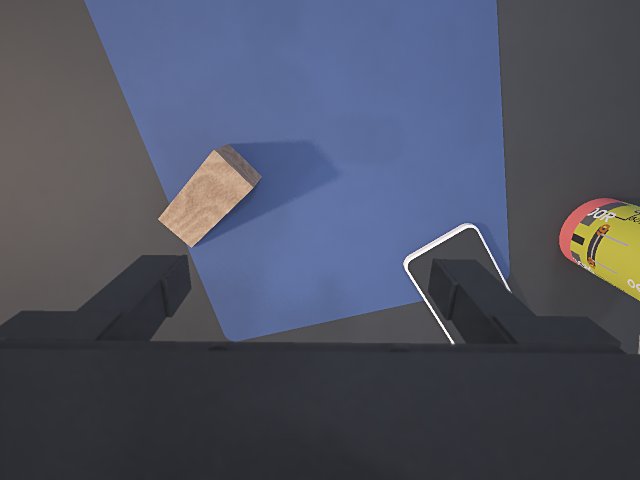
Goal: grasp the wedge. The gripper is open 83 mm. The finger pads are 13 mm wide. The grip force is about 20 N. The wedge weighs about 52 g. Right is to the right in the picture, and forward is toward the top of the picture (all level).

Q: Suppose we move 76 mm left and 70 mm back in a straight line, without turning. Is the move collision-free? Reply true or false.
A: true
